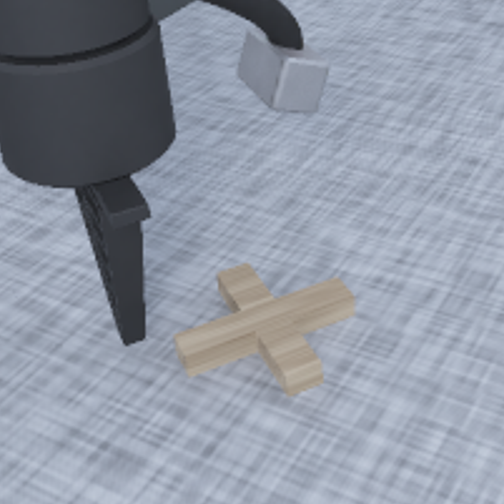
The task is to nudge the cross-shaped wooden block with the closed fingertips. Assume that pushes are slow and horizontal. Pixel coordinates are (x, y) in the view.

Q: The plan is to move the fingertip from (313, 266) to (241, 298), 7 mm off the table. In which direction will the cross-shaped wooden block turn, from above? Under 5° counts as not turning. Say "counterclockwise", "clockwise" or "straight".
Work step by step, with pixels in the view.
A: In the view, it goes mostly left.
The center of mass is at (266, 324).
The push's line passes above the center of mass.
Pushing left, above the center of mass, turns it counterclockwise.
Answer: counterclockwise
